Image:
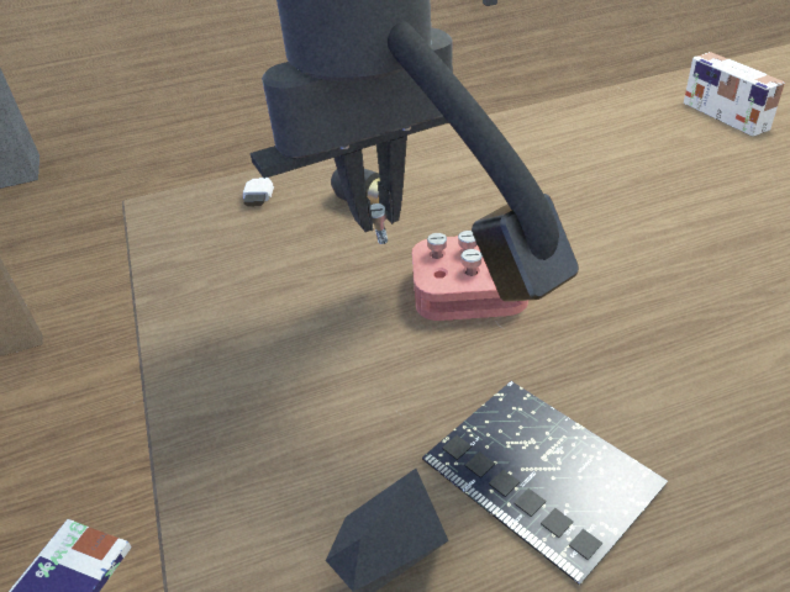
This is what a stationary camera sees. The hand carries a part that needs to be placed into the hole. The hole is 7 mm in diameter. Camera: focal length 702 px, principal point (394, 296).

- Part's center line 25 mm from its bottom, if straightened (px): (379, 204)
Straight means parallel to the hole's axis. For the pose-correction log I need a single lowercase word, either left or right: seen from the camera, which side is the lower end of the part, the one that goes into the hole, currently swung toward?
right
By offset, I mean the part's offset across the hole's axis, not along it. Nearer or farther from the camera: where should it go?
nearer
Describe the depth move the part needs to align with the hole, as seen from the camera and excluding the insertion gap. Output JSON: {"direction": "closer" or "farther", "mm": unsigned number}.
{"direction": "closer", "mm": 21.5}
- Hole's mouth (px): (439, 272)
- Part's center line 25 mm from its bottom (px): (375, 210)
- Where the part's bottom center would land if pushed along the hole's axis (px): (384, 253)
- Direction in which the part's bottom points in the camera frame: [0.14, 0.61, 0.78]
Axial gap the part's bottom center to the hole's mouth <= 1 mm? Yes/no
No
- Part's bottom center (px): (383, 240)
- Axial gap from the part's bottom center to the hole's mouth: 9.3 mm
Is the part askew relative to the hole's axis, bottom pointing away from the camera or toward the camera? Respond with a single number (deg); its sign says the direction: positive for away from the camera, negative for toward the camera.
11.0
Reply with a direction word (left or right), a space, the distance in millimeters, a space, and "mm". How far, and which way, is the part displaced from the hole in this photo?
left 31.0 mm
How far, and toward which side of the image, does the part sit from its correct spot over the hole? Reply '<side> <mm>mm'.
left 31.0mm
